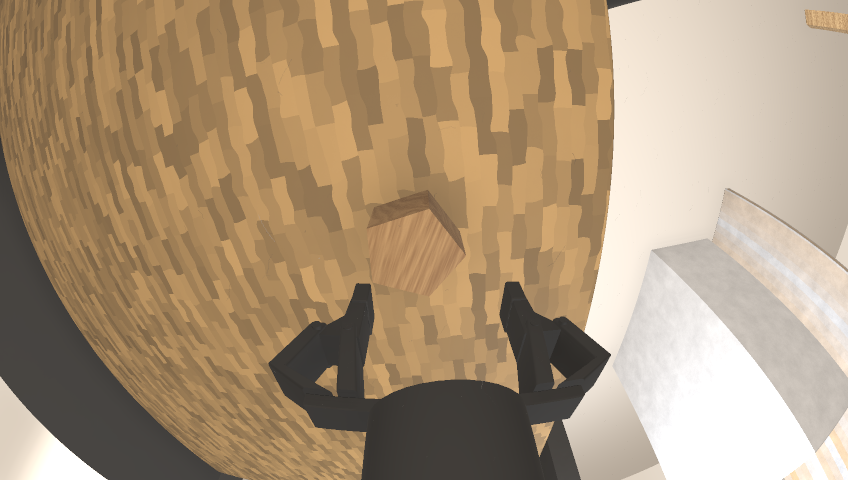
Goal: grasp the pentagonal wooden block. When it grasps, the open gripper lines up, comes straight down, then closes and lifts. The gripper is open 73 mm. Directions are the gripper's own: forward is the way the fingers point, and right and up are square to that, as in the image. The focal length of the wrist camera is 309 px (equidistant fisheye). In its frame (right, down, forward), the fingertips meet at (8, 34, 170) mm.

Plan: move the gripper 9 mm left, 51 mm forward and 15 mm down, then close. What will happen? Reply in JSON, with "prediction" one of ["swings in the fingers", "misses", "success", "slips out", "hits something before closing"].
{"prediction": "success"}

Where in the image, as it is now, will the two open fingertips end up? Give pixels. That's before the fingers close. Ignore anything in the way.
(371, 272) and (472, 271)
